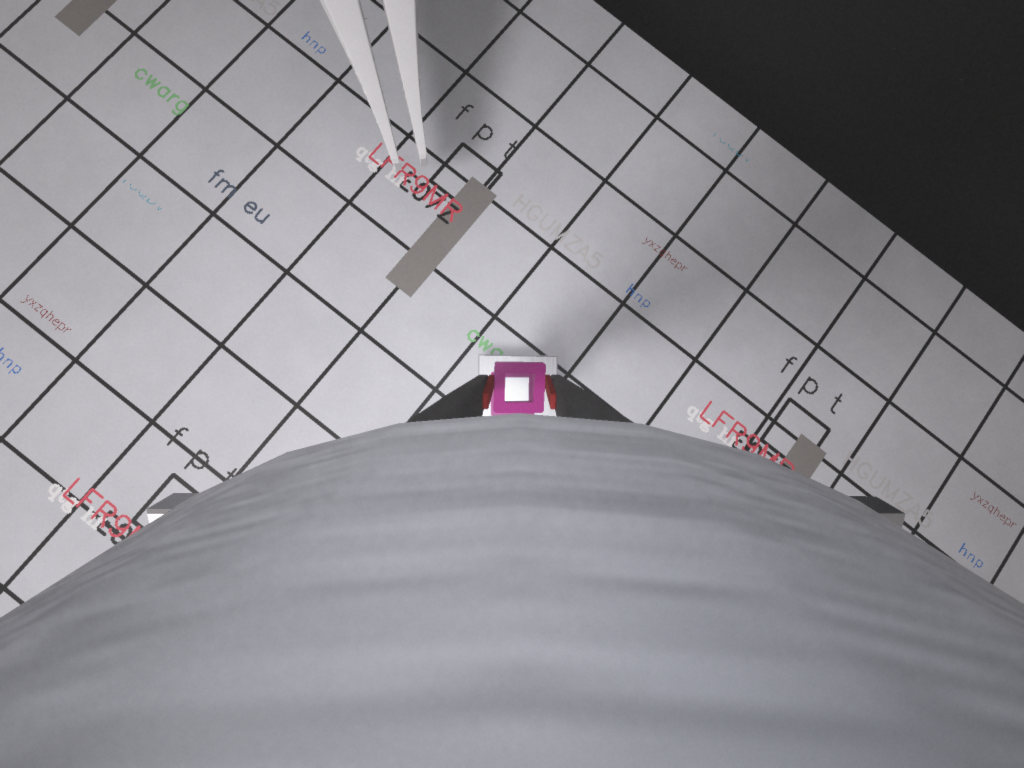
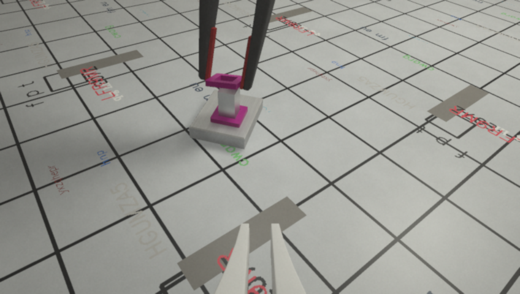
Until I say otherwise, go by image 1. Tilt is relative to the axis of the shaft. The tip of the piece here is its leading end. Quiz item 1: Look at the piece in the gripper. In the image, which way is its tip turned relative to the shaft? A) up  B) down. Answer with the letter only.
A

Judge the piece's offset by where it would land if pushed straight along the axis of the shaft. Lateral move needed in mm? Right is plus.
-1 mm

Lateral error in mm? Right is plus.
1 mm

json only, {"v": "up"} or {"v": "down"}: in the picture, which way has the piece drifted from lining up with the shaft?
{"v": "up"}

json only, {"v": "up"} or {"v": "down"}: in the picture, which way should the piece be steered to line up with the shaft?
{"v": "down"}

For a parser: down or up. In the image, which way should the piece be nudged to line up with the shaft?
down

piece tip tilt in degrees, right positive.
-4
